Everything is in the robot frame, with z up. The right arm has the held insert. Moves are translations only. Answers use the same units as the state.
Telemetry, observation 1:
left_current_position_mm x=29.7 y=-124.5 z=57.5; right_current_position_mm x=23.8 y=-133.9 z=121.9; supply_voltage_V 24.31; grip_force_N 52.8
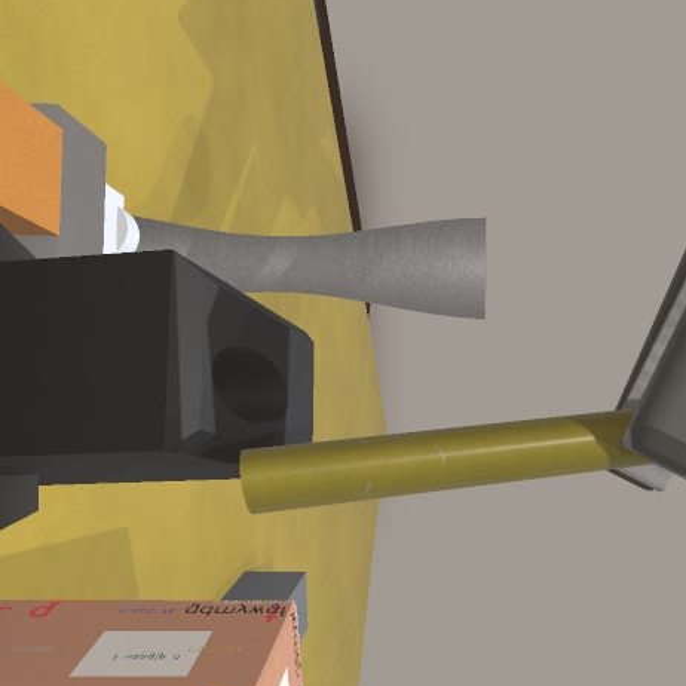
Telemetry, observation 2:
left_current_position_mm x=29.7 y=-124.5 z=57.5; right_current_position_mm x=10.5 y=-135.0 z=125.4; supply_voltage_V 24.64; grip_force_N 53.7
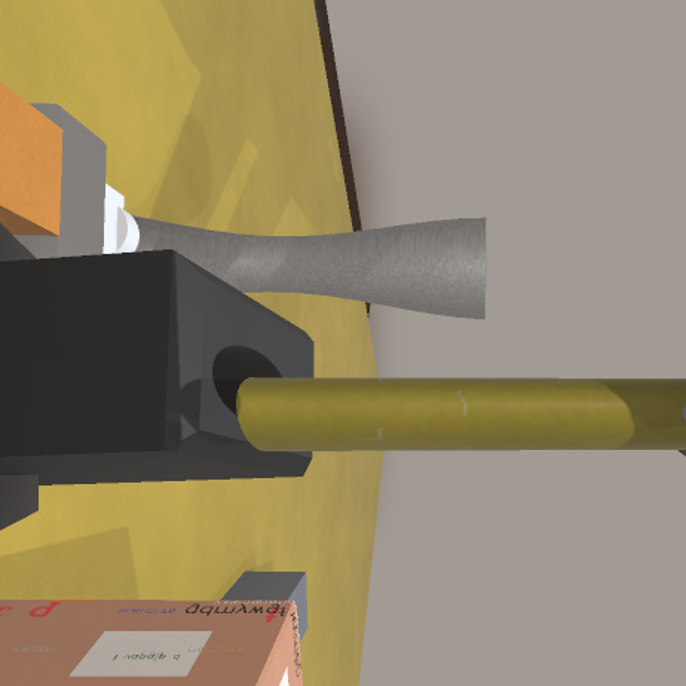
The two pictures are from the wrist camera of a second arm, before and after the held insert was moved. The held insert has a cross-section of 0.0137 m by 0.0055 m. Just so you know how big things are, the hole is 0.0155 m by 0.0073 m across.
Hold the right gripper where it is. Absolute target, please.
x=10.5 y=-135.0 z=125.4
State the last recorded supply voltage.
24.64 V
